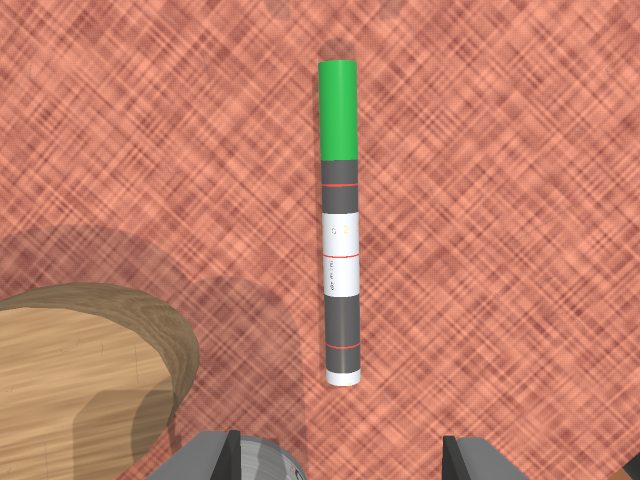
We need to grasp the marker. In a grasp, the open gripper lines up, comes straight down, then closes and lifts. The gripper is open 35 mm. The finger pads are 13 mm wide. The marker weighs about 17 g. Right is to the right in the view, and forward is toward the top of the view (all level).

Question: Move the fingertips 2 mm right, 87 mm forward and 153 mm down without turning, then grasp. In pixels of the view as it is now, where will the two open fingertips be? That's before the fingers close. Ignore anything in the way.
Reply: [306, 69] and [390, 69]

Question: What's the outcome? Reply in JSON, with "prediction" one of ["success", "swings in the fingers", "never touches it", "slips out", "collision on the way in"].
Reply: {"prediction": "success"}

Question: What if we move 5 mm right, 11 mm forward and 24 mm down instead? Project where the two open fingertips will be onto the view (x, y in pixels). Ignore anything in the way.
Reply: [282, 353] and [445, 356]

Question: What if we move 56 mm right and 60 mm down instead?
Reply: [479, 346] and [607, 348]

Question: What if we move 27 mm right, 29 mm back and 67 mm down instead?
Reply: [372, 427] and [489, 430]

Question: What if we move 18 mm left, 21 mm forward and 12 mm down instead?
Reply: [157, 328] and [338, 331]
